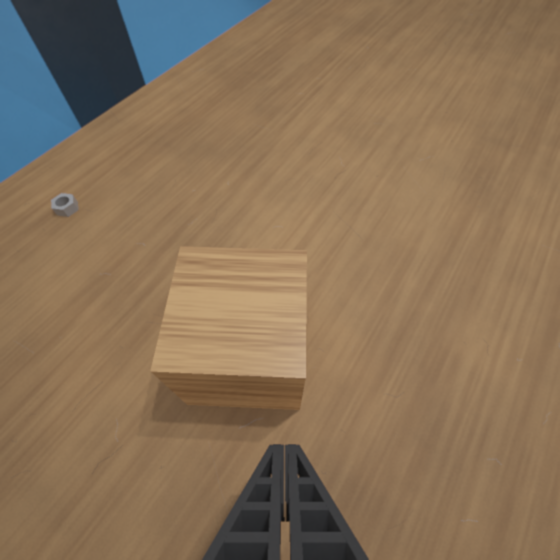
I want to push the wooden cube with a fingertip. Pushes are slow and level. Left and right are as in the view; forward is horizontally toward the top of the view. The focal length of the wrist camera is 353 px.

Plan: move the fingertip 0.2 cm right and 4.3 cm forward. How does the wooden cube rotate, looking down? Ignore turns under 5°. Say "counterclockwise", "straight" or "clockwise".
counterclockwise

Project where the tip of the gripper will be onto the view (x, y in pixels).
[287, 345]

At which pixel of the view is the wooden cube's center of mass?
[243, 332]

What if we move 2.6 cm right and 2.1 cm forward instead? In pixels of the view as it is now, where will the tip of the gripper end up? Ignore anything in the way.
[347, 395]

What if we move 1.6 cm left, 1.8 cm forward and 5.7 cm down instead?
[255, 425]
